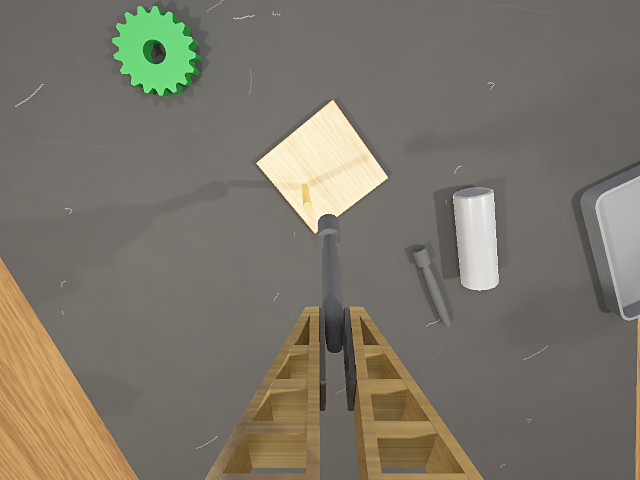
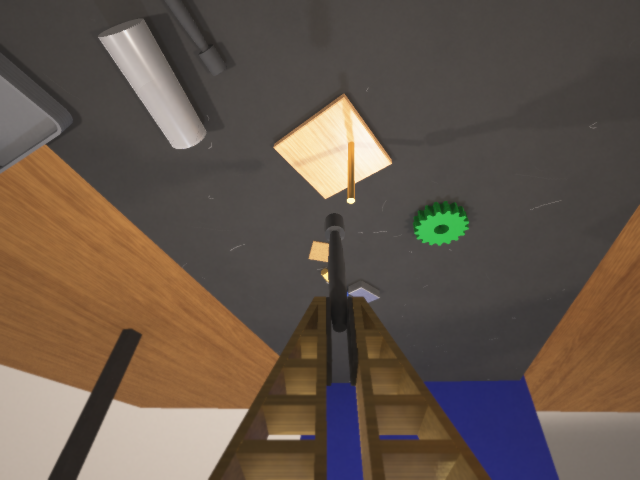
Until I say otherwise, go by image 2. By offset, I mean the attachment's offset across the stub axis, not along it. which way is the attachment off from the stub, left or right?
left
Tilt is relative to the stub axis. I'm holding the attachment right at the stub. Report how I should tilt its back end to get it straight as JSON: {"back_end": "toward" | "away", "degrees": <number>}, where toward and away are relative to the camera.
{"back_end": "away", "degrees": 15.9}
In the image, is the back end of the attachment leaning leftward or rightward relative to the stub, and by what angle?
Rightward, 3.7°
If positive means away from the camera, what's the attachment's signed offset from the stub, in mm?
-3.9 mm
